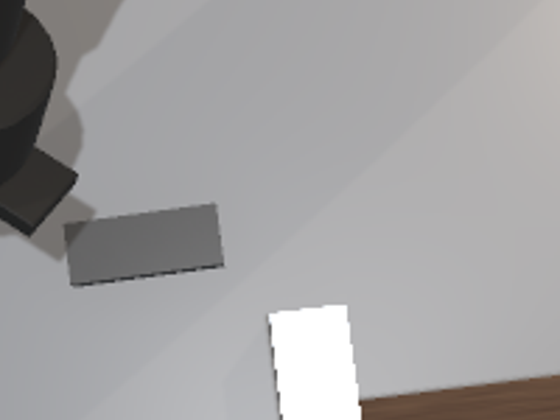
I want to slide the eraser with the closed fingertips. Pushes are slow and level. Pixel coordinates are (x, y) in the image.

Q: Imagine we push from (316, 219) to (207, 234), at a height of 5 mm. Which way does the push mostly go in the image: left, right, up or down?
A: left

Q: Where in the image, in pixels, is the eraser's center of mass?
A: (144, 245)

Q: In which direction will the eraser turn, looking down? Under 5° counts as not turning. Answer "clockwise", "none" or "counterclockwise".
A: none
